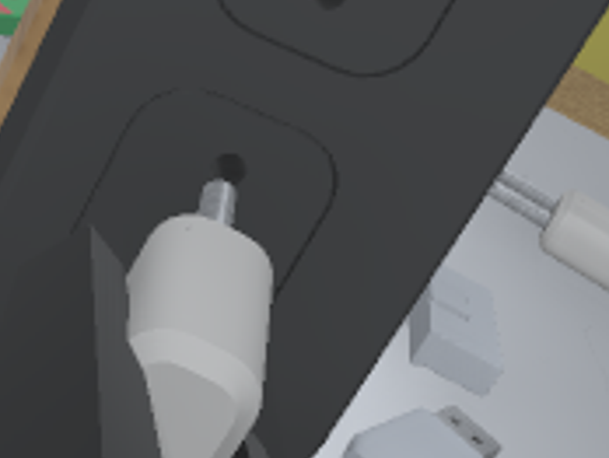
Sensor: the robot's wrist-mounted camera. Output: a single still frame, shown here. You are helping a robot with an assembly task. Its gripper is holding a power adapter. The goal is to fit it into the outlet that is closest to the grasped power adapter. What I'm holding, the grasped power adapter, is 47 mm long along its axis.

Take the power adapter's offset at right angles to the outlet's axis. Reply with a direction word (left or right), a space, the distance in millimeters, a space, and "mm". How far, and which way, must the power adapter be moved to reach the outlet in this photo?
right 1.7 mm
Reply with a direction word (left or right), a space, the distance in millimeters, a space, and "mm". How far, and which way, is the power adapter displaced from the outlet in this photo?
left 1.7 mm
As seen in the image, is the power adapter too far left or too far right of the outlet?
Too far left
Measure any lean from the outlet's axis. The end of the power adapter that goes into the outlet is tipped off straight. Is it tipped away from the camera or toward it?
away
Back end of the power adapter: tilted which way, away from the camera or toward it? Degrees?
Toward the camera, 2°
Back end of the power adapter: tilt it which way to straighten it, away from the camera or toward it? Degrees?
Away from the camera, 2°
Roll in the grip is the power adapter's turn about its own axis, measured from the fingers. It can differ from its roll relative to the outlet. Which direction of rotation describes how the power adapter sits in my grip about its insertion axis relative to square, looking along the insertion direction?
Counterclockwise
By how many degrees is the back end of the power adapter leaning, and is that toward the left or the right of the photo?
10°, toward the left.
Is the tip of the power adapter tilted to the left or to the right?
The tip is tilted to the right.
